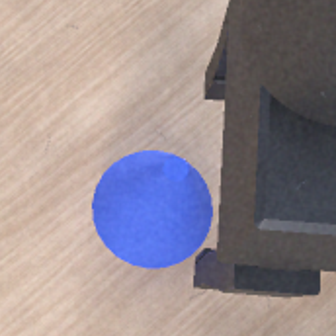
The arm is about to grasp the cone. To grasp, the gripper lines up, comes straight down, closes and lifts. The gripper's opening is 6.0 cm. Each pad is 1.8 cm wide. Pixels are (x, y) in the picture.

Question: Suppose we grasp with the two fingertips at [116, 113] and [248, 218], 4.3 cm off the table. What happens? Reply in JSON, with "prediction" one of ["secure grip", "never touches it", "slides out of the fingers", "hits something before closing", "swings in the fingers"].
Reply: {"prediction": "secure grip"}
